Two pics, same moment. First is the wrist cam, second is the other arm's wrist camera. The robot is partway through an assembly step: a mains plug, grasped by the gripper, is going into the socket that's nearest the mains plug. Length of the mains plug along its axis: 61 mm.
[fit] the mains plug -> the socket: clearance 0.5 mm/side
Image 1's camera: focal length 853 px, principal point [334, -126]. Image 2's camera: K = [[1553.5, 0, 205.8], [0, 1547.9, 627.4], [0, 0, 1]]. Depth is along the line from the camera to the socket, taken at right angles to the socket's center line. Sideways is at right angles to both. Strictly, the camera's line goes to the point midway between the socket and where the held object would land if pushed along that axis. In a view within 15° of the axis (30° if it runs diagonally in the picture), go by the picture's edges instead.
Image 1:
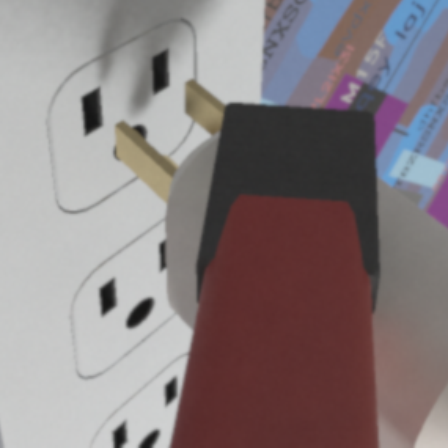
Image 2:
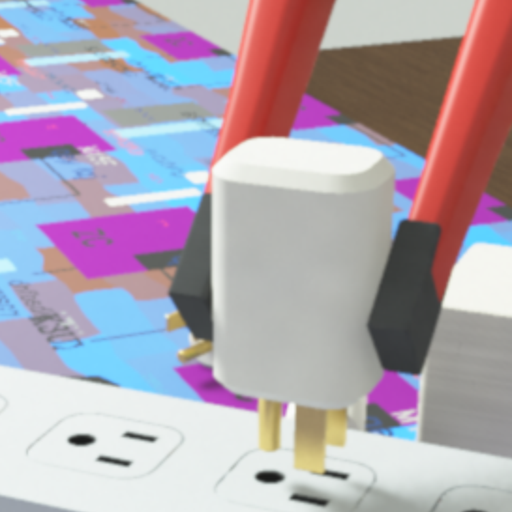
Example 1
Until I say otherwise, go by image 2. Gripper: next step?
It's lined up and straight, so slide it straight in.
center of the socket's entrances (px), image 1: [129, 115]
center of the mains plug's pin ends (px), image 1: [154, 139]
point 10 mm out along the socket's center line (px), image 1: [168, 150]
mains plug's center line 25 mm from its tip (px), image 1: [266, 240]
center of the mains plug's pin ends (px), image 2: [296, 453]
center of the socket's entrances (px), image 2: [296, 482]
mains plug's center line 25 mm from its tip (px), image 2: [299, 338]
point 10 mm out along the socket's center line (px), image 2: [297, 438]
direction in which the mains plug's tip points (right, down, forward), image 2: [0.01, 0.84, 0.54]
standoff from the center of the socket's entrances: 7 mm
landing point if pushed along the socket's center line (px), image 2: [295, 481]
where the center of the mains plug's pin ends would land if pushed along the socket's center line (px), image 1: [129, 116]
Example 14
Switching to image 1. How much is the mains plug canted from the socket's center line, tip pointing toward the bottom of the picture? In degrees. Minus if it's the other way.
0
